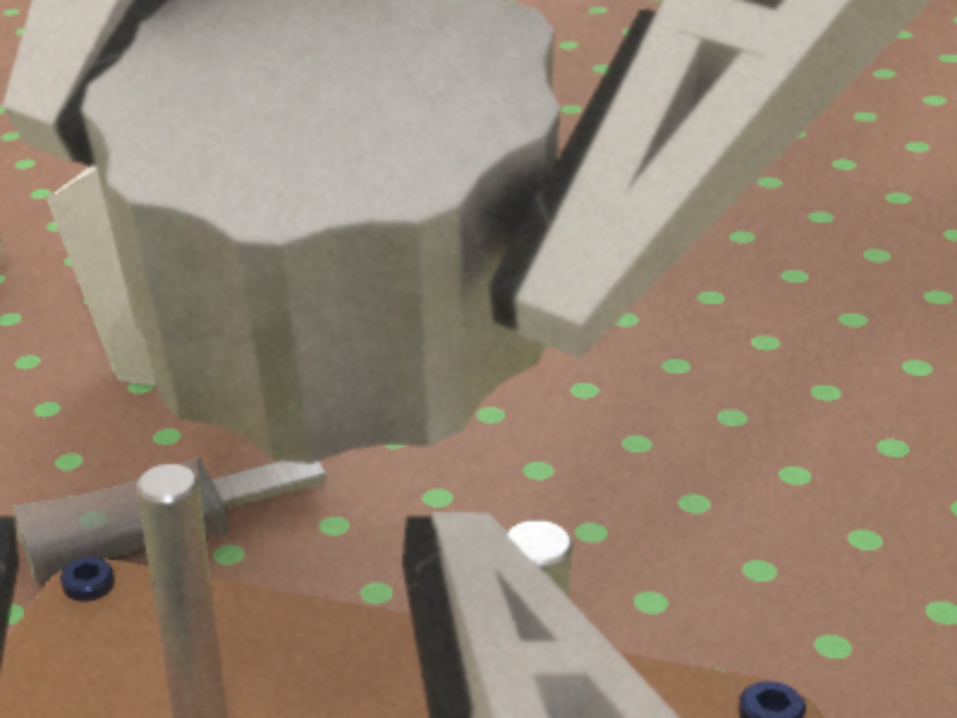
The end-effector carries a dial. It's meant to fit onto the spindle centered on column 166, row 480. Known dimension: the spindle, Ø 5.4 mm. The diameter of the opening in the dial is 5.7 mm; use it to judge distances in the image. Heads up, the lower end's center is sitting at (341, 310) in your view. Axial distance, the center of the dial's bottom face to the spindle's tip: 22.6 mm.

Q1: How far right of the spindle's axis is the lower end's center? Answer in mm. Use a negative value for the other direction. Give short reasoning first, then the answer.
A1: Lower end at (341, 310), spindle at (166, 480)
Gap along the axis ≈ 22.6 mm
Pushed straight on, it lands at (353, 561)
Its miss has a component of 177.4 px right
Scale that way ≈ 12.2 px/mm
Offset = 177.4 / 12.2 = 14.5 mm
=> +14.5
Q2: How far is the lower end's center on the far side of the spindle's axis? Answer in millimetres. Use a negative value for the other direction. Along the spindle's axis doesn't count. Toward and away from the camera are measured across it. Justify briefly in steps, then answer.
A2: Lower end at (341, 310), spindle at (166, 480)
Gap along the axis ≈ 22.6 mm
Pushed straight on, it lands at (353, 561)
Its miss has a component of 98.4 px toward the camera
Scale that way ≈ 7.48 px/mm
Offset = 98.4 / 7.48 = 13.2 mm
=> -13.2
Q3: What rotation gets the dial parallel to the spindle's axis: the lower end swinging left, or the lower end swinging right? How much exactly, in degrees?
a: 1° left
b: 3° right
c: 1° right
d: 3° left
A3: d
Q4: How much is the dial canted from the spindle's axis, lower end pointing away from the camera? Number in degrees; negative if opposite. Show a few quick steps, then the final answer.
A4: Lower end at (341, 310)
10 mm back along its center line: (329, 195)
If it were straight, that would be at (334, 176)
The difference has a component of 15.0 px toward the camera
At about 6.95 px/mm, that's 15.0 / 6.95 = 2.2 mm
Its upper end leans asin(2.2 / 10) = 13° that way, so its lower end points away from the camera
=> +13
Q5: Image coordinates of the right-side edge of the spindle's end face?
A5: (198, 477)
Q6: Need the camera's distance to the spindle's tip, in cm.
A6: 12.9 cm
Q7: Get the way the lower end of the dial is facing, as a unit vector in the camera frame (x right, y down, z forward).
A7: [0.14, 0.62, 0.77]
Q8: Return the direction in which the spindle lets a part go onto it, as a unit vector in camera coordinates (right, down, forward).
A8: [0.10, 0.78, 0.62]
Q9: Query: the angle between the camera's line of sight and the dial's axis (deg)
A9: 47
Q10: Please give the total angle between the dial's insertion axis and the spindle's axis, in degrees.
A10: 13
